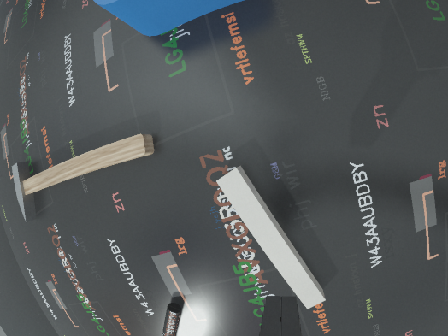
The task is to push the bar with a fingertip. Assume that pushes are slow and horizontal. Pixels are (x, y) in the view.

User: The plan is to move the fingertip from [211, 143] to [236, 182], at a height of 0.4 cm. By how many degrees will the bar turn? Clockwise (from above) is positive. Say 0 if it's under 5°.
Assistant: 0

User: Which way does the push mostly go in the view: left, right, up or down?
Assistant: down
